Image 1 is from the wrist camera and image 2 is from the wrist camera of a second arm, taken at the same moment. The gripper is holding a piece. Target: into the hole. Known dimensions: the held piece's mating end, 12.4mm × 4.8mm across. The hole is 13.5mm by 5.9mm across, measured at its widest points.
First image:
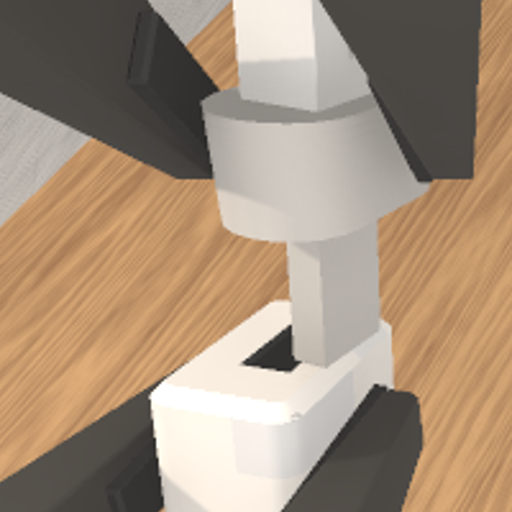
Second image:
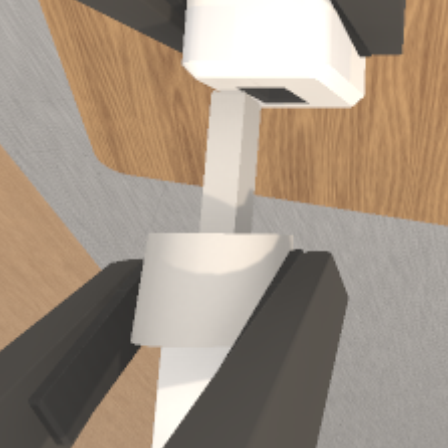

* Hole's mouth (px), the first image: (294, 343)
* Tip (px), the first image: (338, 345)
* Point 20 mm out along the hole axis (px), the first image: (284, 203)
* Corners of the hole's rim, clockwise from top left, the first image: (246, 363), (301, 319), (339, 325), (288, 369)
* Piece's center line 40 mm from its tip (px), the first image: (324, 50)
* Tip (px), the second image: (237, 98)
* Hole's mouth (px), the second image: (274, 95)
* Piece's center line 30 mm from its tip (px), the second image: (221, 297)
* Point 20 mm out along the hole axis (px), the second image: (266, 227)
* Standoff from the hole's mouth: 0.2 mm
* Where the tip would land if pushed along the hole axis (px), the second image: (237, 96)
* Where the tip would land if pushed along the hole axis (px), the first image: (338, 346)

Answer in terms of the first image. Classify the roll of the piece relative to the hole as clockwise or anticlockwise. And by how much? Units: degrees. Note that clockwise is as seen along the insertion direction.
Clockwise, 7°

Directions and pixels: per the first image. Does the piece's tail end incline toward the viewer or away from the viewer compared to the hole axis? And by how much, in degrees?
0°

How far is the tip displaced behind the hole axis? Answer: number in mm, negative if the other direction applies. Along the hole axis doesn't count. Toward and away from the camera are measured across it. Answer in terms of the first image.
-2.3

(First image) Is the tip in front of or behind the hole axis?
In front

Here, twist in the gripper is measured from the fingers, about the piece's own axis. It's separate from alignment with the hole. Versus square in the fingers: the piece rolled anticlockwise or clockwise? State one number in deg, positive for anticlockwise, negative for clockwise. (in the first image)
-21

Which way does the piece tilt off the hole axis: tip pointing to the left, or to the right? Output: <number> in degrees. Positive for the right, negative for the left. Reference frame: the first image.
-1
